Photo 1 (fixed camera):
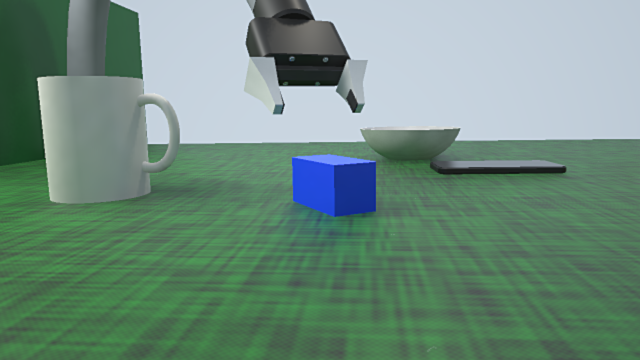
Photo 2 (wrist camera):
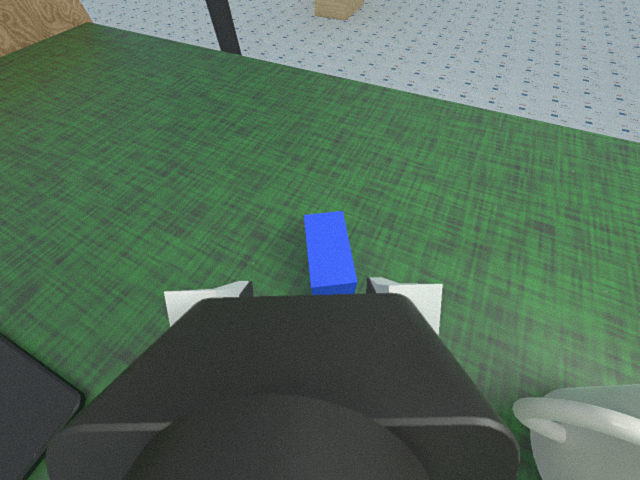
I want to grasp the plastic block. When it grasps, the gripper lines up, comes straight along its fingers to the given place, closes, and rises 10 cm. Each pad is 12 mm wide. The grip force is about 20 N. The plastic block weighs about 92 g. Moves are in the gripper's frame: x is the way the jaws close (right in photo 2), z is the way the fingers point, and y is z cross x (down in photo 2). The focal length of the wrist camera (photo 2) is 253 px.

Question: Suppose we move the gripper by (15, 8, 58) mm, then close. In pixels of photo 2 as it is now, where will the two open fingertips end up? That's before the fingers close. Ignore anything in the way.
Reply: (290, 270) and (372, 268)

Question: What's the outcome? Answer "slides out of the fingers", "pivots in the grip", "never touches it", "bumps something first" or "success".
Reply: success

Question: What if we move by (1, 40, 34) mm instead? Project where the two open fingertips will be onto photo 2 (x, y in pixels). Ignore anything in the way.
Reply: (270, 318) and (359, 316)

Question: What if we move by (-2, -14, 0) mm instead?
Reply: (247, 268) and (362, 265)
